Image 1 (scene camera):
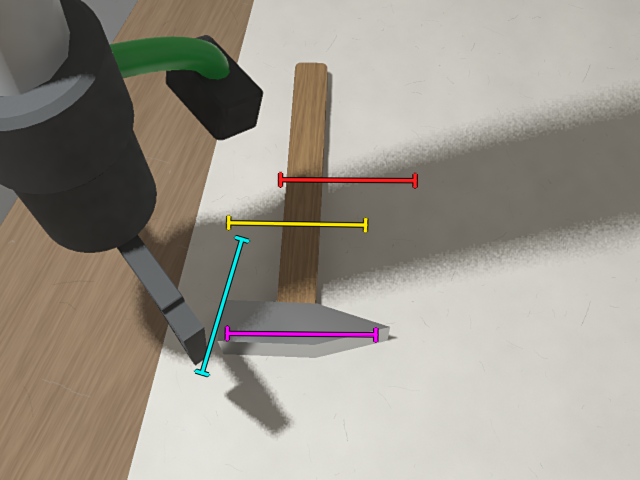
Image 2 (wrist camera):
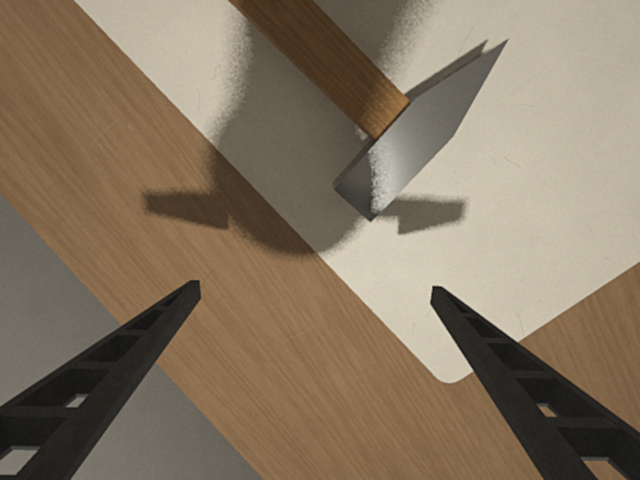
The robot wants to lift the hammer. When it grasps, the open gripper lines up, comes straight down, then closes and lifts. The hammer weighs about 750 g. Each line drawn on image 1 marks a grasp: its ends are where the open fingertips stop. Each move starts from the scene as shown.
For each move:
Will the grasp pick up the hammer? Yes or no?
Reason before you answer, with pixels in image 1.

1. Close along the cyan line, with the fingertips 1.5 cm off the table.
Open fingertips: (202, 372) and (241, 239)
Way in: clear.
The fingers overlap it by 1.5 cm from their tips.
They meet a corner or a slope.
That's too steep for friction to hold.
Answer: No

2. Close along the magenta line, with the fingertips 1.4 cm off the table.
Open fingertips: (227, 333) and (375, 334)
Way in: a finger hits the hammer at (377, 330).
Answer: No
